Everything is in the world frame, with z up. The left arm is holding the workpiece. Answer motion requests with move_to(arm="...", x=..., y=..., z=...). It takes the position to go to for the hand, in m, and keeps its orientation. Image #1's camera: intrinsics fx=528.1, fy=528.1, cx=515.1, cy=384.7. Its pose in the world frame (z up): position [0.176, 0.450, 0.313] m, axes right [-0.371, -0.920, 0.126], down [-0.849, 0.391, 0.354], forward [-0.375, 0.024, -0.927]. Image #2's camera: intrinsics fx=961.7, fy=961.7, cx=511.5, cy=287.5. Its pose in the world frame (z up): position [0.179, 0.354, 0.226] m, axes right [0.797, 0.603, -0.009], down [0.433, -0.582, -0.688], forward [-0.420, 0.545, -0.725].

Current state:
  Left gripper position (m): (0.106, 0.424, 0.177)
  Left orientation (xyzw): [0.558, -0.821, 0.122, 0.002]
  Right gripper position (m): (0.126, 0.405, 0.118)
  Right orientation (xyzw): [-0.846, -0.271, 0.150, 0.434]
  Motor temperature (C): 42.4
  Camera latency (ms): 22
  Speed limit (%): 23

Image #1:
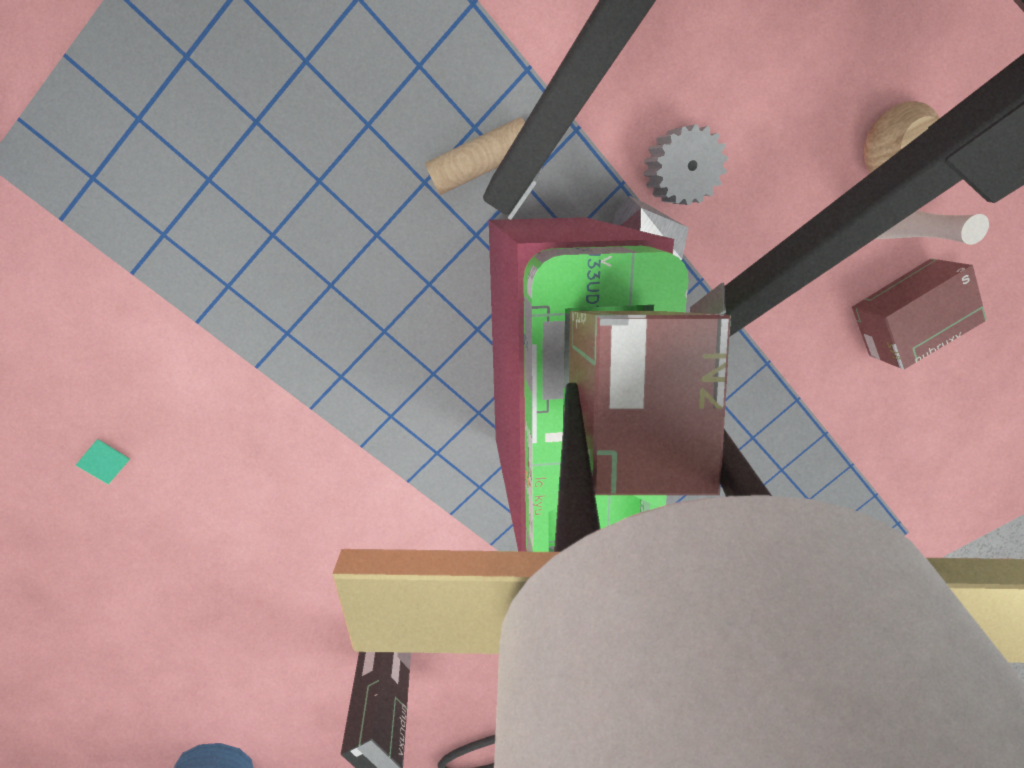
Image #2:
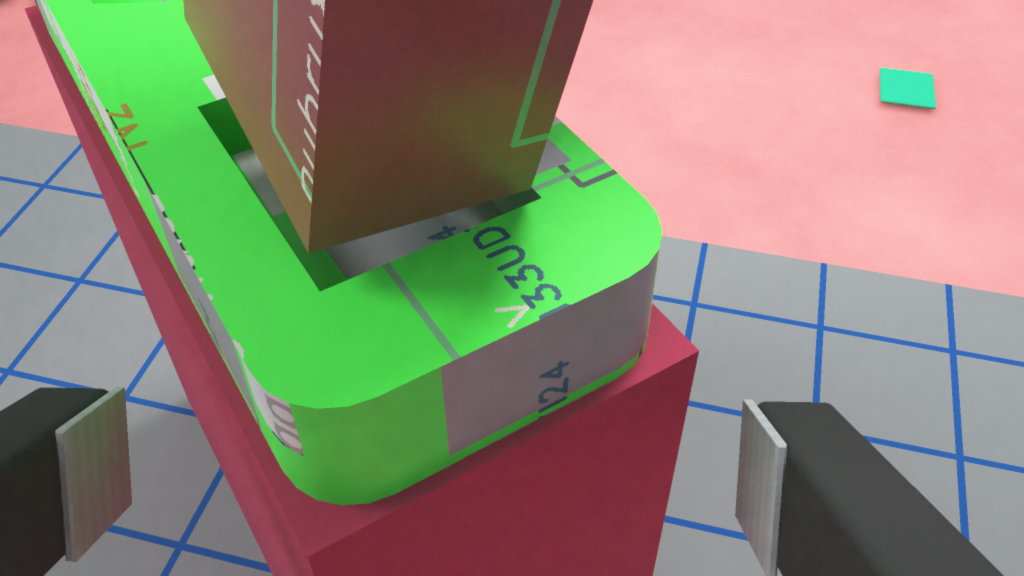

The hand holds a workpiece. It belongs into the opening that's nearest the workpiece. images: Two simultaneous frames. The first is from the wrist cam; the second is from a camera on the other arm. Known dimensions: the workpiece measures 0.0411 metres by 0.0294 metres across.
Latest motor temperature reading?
42.4 C
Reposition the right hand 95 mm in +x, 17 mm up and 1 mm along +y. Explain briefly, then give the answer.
Now at (0.126, 0.405, 0.118)
Move by (0.095, 0.001, 0.017)
x: 0.126 + 0.095 = 0.221
y: 0.405 + 0.001 = 0.406
z: 0.118 + 0.017 = 0.135
Answer: move_to(arm="right", x=0.221, y=0.406, z=0.135)
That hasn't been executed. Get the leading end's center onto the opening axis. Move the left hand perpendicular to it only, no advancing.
move_to(arm="left", x=0.106, y=0.424, z=0.177)
